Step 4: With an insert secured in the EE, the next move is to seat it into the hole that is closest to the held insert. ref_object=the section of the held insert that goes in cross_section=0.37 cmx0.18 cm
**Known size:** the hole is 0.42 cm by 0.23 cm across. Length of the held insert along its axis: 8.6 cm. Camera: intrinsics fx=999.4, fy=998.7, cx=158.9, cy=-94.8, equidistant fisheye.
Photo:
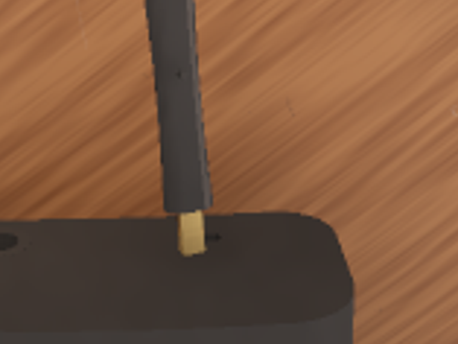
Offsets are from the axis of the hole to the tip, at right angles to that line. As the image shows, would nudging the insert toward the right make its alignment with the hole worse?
No

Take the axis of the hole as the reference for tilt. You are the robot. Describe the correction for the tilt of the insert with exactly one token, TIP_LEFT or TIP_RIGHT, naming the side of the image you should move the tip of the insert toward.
TIP_LEFT

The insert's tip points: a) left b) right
b

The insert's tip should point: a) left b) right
a

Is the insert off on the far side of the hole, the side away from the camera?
No
